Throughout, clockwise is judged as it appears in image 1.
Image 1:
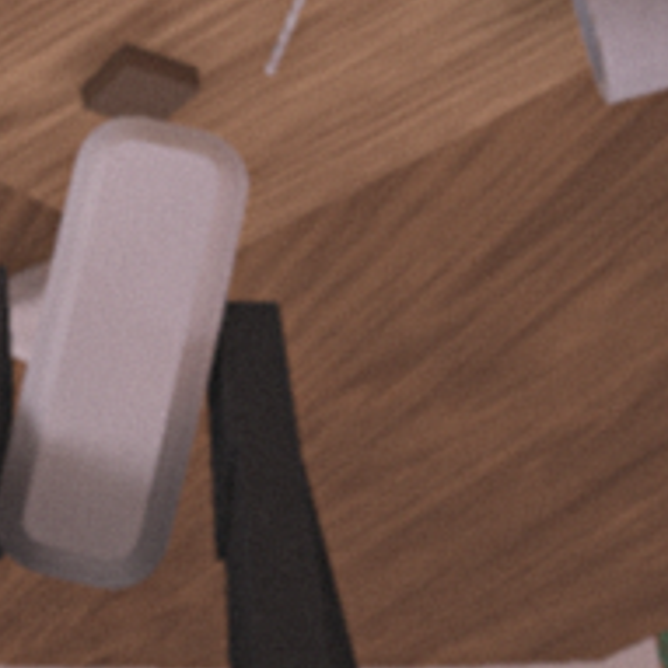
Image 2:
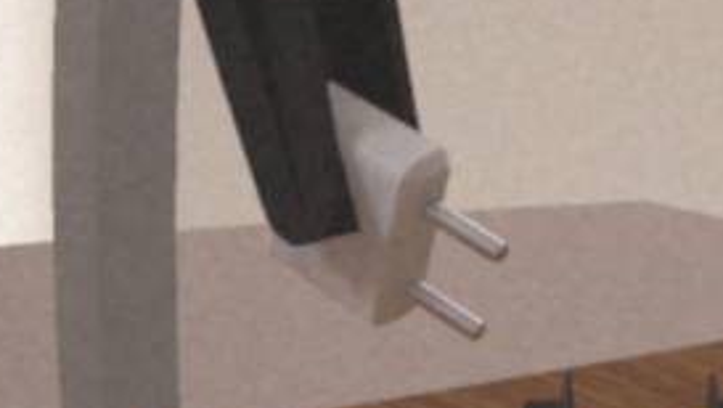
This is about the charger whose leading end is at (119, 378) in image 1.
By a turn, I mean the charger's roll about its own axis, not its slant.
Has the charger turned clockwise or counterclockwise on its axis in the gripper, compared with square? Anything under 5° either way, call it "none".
clockwise
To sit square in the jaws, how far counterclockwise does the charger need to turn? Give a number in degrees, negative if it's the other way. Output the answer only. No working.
+13
